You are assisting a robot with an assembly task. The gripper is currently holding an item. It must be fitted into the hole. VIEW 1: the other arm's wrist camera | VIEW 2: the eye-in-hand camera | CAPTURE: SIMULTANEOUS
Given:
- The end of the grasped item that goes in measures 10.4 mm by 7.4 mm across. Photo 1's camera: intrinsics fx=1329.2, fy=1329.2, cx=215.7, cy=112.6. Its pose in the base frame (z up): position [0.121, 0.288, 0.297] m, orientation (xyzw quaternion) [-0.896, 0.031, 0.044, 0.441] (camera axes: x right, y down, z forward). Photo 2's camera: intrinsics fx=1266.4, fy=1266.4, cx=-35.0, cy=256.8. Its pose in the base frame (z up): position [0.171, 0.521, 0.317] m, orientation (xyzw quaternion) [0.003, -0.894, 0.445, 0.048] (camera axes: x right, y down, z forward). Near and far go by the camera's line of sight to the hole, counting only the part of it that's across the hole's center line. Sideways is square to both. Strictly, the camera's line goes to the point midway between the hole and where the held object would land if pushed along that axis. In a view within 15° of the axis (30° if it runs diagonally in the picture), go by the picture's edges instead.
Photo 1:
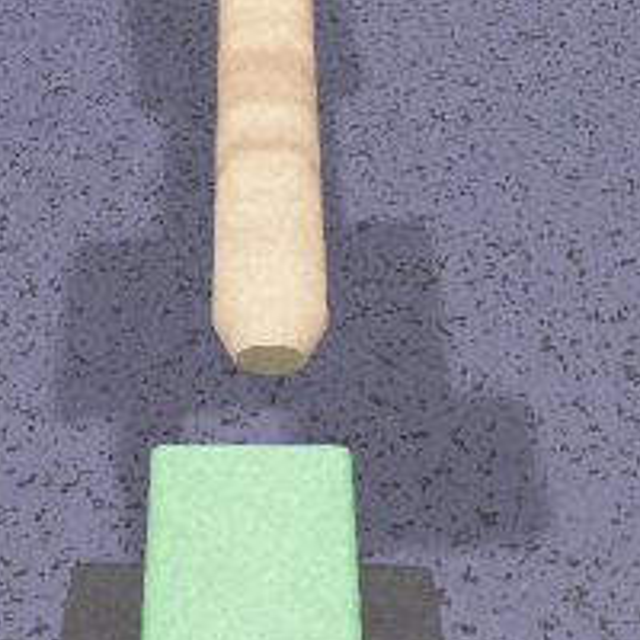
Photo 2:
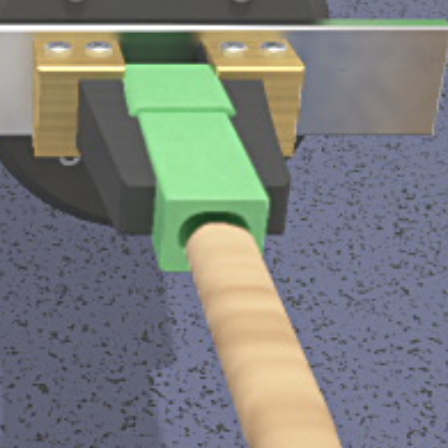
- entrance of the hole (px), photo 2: (213, 235)
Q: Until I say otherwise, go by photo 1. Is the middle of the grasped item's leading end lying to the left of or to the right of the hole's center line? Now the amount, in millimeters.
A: right, 1.8 mm
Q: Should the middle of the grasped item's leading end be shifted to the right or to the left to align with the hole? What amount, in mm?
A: left, 1.8 mm
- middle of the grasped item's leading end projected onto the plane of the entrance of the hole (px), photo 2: (205, 210)
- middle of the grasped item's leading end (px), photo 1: (270, 359)
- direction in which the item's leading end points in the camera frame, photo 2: [0.00, -0.47, 0.88]
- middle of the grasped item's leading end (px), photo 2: (215, 237)
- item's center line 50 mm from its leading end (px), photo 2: (290, 434)
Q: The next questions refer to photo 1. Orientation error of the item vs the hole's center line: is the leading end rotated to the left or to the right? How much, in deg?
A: 0 degrees
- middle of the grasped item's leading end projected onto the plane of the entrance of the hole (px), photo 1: (272, 456)
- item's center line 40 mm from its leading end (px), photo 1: (266, 47)
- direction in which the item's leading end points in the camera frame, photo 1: [-0.02, 0.73, -0.69]
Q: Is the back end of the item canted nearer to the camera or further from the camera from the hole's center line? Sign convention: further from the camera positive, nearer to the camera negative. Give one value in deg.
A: 0
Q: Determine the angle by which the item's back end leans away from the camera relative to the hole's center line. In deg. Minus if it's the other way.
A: 0
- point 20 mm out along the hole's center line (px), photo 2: (237, 298)
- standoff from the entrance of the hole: 9.4 mm
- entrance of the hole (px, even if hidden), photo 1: (251, 482)
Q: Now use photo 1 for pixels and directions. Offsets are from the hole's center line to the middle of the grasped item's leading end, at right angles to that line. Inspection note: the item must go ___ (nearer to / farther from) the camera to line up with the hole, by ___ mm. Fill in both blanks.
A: Farther from, 4.5 mm
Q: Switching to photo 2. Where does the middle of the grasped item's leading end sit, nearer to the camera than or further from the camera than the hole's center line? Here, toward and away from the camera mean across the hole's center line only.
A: nearer
